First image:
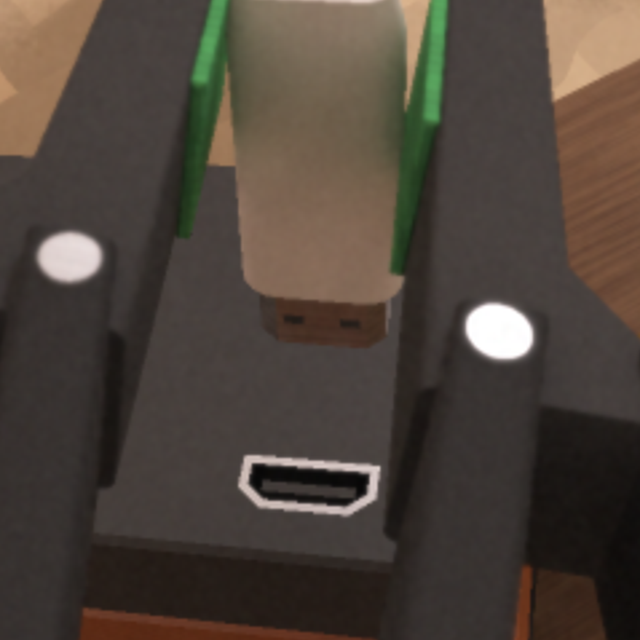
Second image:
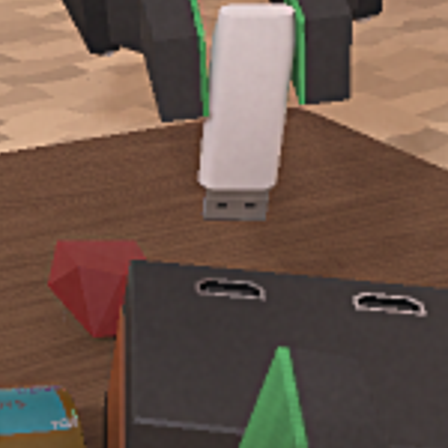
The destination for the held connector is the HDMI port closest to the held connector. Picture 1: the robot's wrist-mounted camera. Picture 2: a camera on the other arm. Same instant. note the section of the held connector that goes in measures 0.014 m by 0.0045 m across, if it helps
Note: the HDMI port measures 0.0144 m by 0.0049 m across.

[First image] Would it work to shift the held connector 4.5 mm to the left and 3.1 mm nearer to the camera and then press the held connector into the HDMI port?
No. Tilt the held connector's rear end 3.9 deg to the left, pivoting on its leading end. Twist it 2.4 deg clockwise, as seen from its rear end. Then make that move, and guide it straight in.
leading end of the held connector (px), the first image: (324, 330)
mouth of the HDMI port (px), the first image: (307, 485)
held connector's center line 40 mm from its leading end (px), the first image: (316, 63)
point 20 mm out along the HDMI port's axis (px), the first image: (290, 378)
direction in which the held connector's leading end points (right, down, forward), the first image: [0.04, 0.79, 0.62]
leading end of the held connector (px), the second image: (233, 216)
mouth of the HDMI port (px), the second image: (229, 288)
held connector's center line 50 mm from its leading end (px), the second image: (256, 13)
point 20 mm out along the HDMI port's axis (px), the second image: (244, 220)
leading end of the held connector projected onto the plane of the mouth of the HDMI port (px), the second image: (216, 297)
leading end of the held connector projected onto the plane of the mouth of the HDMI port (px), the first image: (342, 457)
